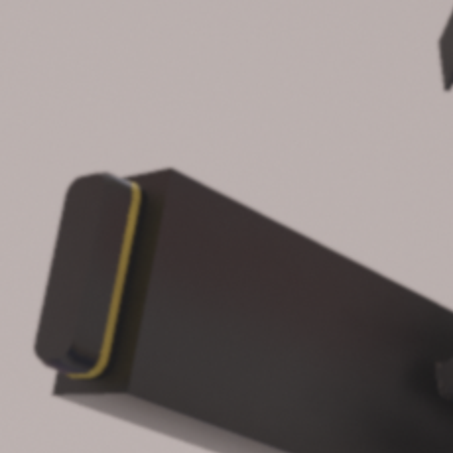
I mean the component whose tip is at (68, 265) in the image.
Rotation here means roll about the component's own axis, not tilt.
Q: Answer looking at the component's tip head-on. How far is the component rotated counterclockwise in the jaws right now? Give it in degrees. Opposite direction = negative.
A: -18
